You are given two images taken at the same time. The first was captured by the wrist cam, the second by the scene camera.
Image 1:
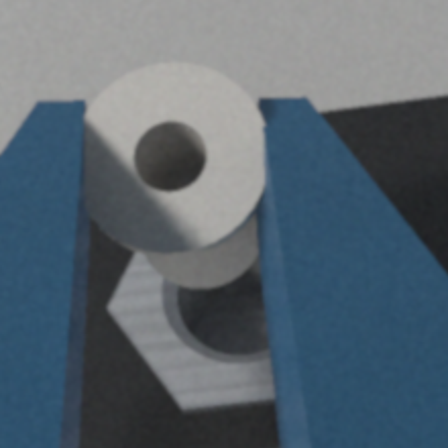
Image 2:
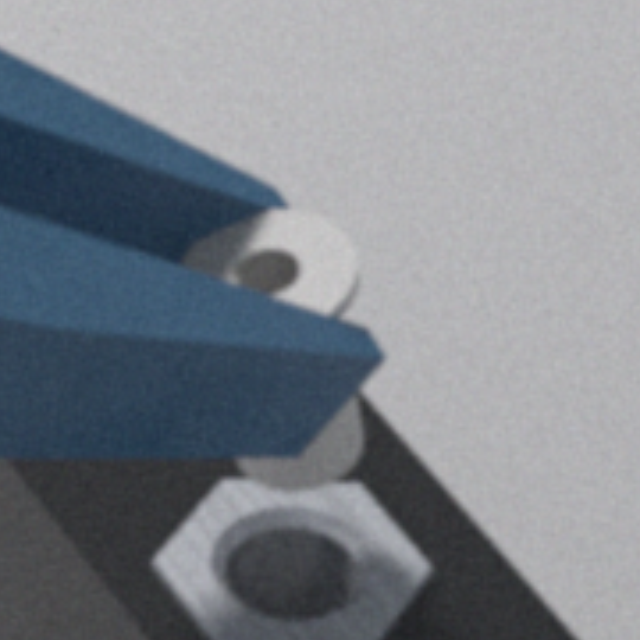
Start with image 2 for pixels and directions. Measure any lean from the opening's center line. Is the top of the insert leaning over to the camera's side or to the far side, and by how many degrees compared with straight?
To the camera's side, 4 degrees.
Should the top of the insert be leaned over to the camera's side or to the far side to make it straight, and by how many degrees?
To the far side, 4 degrees.
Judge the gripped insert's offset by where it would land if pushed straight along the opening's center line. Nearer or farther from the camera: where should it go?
nearer
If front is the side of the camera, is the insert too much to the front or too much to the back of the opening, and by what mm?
Too much to the back, 3 mm.
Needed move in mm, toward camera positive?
3 mm
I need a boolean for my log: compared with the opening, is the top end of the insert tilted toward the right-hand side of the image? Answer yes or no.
no
